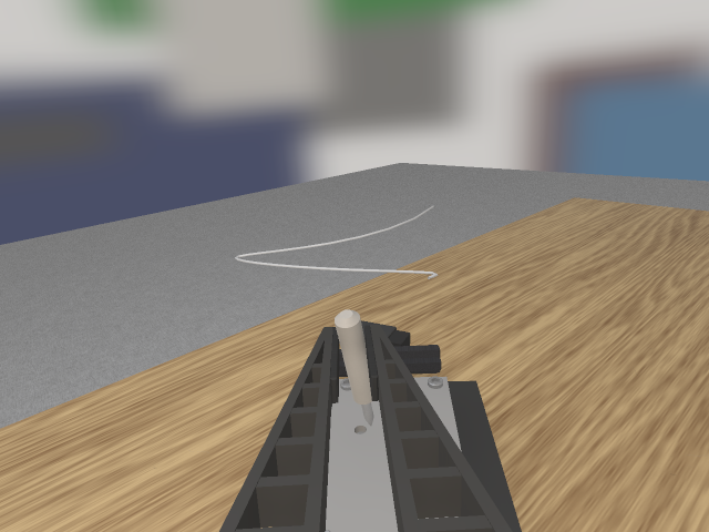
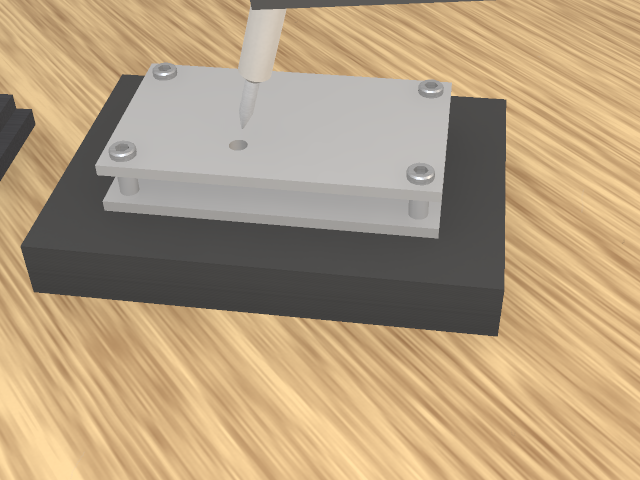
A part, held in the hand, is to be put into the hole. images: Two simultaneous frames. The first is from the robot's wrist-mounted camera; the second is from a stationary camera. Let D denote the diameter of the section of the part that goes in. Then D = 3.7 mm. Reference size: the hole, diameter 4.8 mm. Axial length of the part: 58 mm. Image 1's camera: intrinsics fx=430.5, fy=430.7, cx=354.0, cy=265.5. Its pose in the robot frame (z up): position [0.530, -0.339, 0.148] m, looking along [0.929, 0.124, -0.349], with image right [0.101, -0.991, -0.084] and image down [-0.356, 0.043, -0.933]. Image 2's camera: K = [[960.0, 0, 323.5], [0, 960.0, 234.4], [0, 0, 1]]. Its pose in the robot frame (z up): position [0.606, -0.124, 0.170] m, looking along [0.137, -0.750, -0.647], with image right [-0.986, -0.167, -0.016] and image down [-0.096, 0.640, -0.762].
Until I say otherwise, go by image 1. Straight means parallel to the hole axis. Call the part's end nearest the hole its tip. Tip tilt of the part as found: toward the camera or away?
As found, the tip is tilted 14° away from the camera.
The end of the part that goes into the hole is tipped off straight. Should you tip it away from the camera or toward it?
toward
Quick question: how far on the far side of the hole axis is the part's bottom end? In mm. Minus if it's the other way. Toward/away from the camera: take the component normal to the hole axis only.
-0.8
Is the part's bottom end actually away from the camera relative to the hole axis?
no
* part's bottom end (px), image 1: [371, 425]
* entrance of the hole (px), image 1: [360, 429]
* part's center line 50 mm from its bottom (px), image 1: [350, 331]
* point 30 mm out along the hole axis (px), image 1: [353, 364]
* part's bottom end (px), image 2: [242, 128]
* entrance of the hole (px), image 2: [238, 145]
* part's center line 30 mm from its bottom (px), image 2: [263, 31]
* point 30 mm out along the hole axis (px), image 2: [228, 39]
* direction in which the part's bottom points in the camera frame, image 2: [-0.22, 0.68, 0.70]
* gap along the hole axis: 2.2 mm
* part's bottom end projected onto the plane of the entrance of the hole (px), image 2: [243, 135]
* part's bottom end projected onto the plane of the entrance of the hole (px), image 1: [371, 430]
